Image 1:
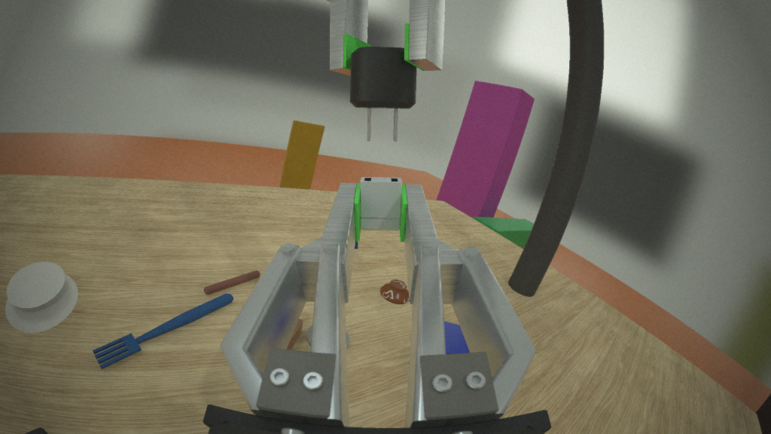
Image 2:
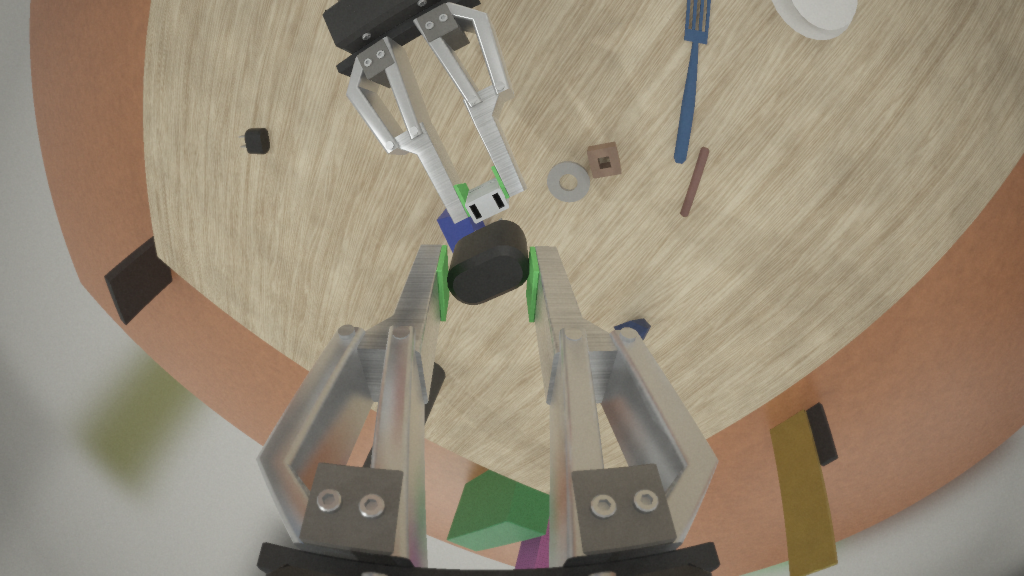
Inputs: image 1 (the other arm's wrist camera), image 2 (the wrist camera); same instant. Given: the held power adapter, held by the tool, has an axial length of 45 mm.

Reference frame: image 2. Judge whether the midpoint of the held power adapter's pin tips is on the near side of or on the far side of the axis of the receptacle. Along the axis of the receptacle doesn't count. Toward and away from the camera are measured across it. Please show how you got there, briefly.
Image 2: tip at (491, 230), receptacle at (487, 206)
Image 1: tip at (382, 140), receptacle at (381, 179)
Let g be the gap along the axis, d the offset away from image 2's camera, and s the offset to the right in image 2
s ≈ 3.0 mm
In image 2 it looks 10.6 mm out along the axis: 0.35 g + 0.94 d - 0.02 s = 10.6
In image 1 it looks 18.8 mm out along the axis: 0.98 g + 0.17 d + 0.11 s = 18.8
Solving: g = 18.0 mm, d = 4.6 mm
=> far side

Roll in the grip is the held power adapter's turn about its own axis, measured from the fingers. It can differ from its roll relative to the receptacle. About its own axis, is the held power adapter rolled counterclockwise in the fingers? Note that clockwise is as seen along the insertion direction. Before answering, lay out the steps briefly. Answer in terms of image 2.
Across its tip, its midline runs from (477, 236) to (504, 223)
Square in the fingers, that would run from (475, 229) to (506, 230)
So it's rolled about 29° counterclockwise
=> yes
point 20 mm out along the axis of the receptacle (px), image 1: (382, 137)
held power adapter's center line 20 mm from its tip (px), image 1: (382, 99)
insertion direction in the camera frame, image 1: [-0.02, 0.95, 0.31]
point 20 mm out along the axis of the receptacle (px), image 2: (485, 221)
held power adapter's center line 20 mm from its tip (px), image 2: (489, 249)
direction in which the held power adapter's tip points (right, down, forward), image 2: [-0.01, -0.52, 0.85]
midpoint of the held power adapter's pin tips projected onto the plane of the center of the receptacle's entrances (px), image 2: (492, 215)
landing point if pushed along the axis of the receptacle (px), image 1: (381, 177)
